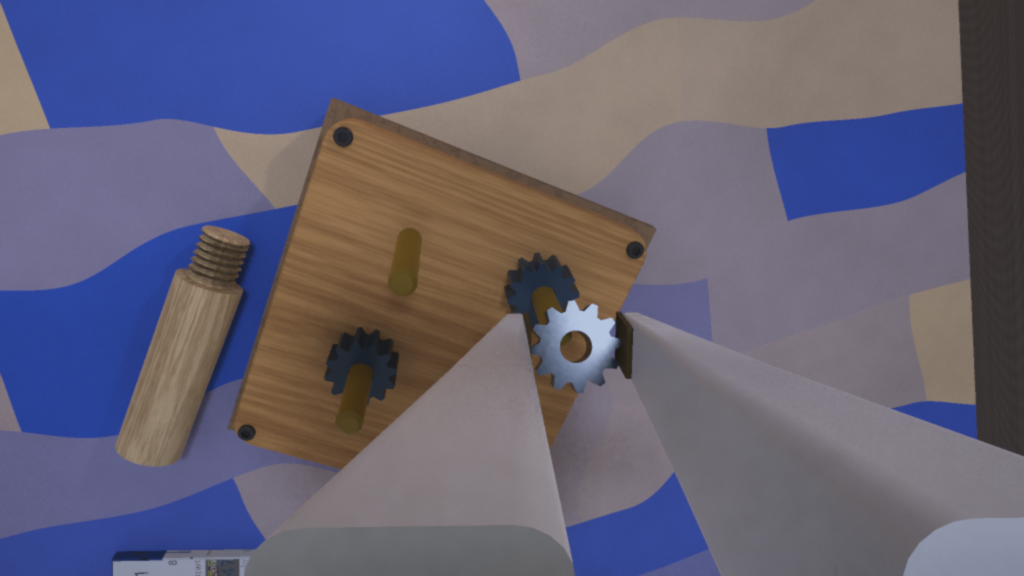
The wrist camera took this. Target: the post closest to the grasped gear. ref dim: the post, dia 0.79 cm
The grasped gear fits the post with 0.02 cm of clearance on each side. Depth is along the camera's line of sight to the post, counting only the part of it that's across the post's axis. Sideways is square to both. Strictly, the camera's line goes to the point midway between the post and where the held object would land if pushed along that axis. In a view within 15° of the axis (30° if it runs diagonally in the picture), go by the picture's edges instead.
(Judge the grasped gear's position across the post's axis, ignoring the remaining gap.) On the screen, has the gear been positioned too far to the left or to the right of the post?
It has been positioned too far to the right.

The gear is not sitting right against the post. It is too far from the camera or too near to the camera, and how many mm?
Too far from the camera, by 1 mm.

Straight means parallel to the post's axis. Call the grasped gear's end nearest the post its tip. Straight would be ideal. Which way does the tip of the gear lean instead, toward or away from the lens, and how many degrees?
Away from the lens, 26°

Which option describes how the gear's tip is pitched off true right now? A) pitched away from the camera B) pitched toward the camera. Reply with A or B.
A

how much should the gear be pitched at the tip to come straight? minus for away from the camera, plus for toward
+26°
